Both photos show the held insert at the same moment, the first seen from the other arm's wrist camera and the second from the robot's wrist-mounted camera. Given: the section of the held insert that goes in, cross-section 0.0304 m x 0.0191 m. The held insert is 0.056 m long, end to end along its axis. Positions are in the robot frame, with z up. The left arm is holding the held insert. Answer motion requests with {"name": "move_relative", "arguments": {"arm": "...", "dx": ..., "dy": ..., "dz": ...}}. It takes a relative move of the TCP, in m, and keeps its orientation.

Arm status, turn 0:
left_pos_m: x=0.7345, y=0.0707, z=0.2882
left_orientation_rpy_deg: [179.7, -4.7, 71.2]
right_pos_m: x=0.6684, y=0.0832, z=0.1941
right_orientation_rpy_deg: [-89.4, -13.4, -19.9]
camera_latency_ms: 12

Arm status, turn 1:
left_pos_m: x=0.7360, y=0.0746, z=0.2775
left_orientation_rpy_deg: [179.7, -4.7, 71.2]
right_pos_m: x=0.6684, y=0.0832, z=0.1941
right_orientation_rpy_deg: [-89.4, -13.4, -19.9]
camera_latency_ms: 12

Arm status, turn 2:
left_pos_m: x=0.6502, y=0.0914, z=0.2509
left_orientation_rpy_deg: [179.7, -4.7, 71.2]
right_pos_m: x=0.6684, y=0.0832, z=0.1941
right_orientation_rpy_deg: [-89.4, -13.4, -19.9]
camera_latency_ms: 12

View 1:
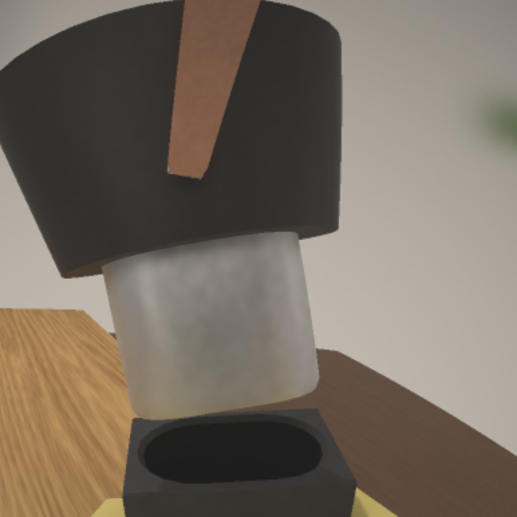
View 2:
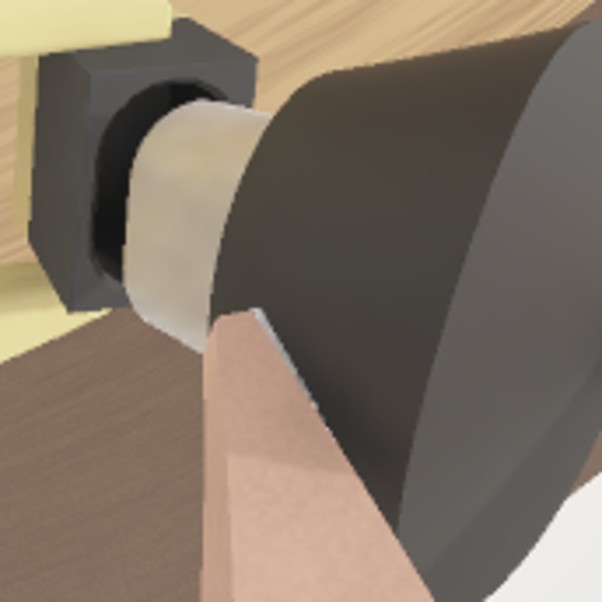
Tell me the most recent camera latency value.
12 ms

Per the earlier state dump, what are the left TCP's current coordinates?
x=0.6502, y=0.0914, z=0.2509

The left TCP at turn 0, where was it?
x=0.7345, y=0.0707, z=0.2882
